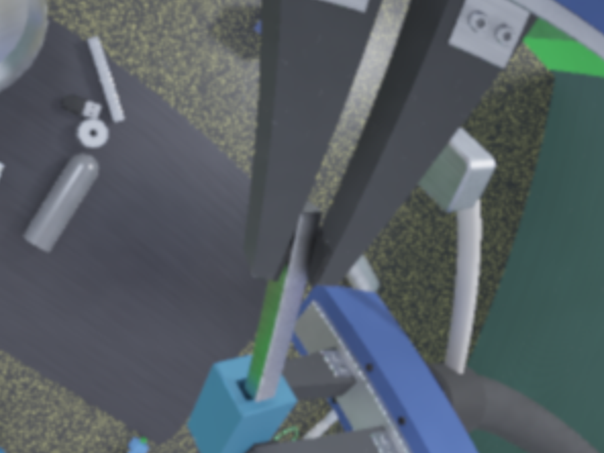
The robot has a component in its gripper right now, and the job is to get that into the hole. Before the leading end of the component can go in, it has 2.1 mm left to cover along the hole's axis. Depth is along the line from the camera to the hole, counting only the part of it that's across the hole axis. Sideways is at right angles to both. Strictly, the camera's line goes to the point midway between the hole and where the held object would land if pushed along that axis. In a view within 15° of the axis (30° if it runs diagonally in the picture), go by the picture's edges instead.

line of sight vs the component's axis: 49.0 degrees
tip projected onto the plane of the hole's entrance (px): (257,394)
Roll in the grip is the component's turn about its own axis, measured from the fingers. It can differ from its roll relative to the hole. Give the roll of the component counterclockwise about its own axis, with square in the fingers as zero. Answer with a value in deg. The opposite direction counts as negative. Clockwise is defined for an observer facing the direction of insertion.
18.6
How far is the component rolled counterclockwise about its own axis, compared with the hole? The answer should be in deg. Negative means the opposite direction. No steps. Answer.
0.5
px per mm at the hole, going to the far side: 2.1
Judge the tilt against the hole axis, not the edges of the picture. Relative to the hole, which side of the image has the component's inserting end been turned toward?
Right
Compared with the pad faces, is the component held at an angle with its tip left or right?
right
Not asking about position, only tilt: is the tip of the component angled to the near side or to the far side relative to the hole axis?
near side
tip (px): (259,391)
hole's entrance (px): (251,388)
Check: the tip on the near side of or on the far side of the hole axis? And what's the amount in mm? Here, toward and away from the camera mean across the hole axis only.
near side, 1.3 mm
